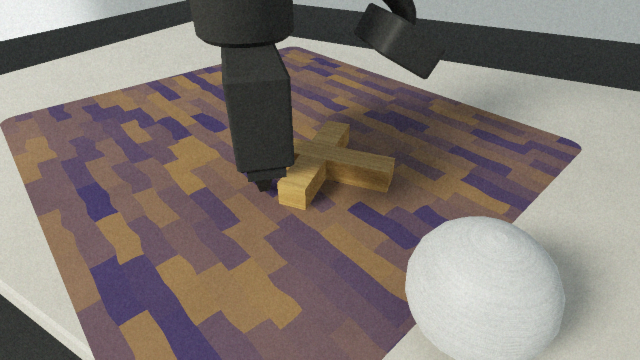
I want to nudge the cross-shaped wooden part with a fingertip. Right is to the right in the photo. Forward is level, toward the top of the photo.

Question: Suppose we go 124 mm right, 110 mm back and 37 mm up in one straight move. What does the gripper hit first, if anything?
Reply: The cross-shaped wooden part
